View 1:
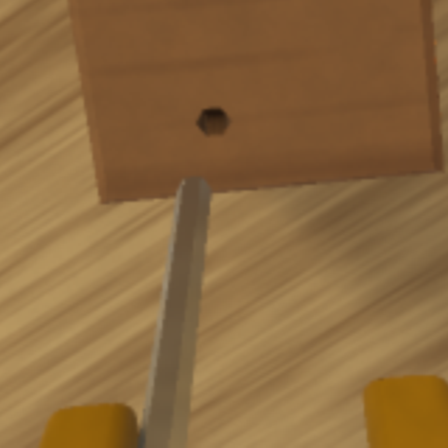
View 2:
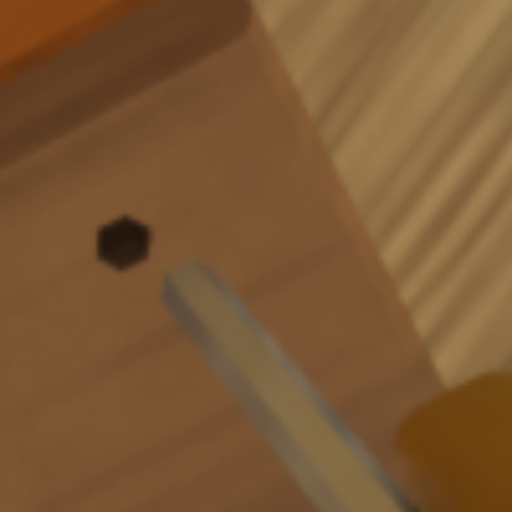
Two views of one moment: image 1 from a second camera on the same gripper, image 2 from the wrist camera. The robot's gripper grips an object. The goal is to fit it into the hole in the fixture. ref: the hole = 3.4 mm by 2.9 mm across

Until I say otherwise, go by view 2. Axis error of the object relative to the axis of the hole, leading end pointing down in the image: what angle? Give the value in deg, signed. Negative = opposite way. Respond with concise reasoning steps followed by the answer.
Leading end at [187, 285]
20 mm back along its center line: [319, 449]
If it were straight, that would be at [306, 438]
The difference has a component of 11.5 px down in the image
At about 22.15 px/mm, that's 11.5 / 22.15 = 0.5 mm
Its tail end leans asin(0.5 / 20) = 1° that way, so its leading end points up in the image
Answer: -1

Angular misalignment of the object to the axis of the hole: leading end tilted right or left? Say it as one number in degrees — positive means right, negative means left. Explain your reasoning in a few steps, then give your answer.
Leading end at [187, 285]
20 mm back along its center line: [319, 449]
If it were straight, that would be at [306, 438]
The difference has a component of 14.4 px right
At about 23.83 px/mm, that's 14.4 / 23.83 = 0.6 mm
Its tail end leans asin(0.6 / 20) = 2° that way, so its leading end points left
Answer: -2

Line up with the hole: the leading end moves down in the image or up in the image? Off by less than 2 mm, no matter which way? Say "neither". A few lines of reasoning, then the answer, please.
Leading end at [187, 285], hole at [123, 243]
Gap along the axis ≈ 10.2 mm
Pushed straight in, it lands at [142, 226]
Its miss has a component of 17.1 px up in the image
Scale that way ≈ 17.2 px/mm
Offset = 17.1 / 17.2 = 1.0 mm
Answer: neither

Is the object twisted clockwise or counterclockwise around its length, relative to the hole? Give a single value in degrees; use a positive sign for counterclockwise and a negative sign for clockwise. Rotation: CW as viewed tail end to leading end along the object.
0
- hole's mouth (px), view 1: [213, 122]
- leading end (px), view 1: [194, 189]
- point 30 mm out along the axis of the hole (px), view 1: [198, 350]
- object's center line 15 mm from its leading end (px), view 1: [180, 302]
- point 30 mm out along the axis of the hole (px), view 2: [279, 458]
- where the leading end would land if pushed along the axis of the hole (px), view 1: [200, 126]

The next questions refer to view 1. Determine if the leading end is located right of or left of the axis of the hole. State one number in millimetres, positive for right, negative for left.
-1.2

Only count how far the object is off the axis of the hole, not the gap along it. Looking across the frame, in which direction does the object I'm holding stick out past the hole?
To the left.

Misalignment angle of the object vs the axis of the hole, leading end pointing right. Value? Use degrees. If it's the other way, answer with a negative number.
+1
